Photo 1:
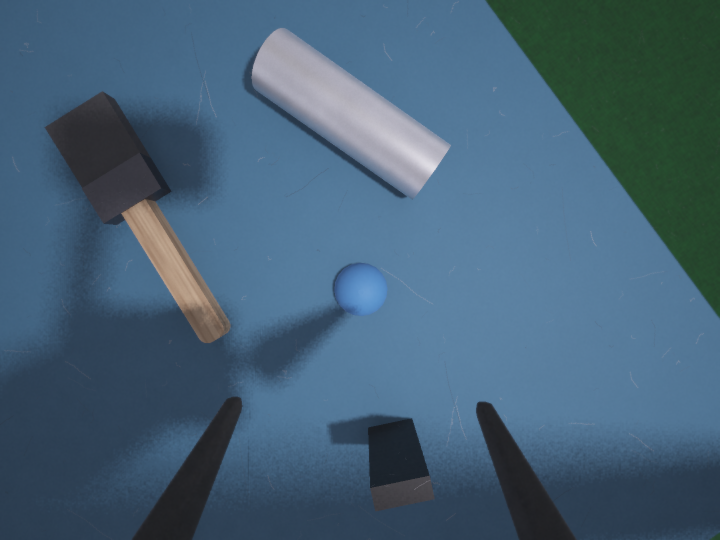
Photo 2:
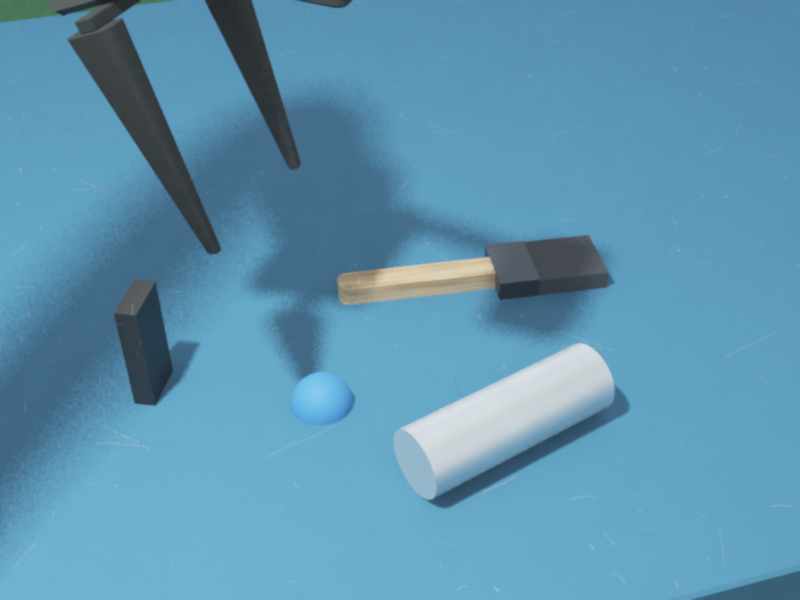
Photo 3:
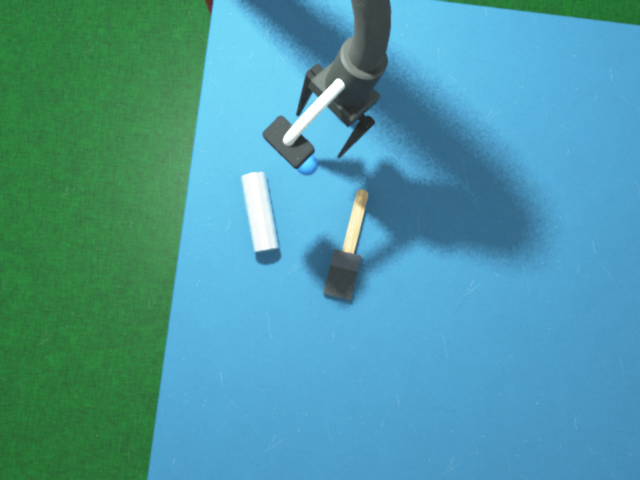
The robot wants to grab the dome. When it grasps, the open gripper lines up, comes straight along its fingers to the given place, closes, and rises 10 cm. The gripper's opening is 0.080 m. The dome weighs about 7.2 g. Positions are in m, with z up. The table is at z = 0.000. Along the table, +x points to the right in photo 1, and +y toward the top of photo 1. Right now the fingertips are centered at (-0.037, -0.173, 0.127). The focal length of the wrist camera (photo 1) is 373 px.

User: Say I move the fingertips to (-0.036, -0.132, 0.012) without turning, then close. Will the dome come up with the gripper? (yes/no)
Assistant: no

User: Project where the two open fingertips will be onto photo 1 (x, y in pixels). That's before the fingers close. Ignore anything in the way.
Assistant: (300, 268) and (425, 271)
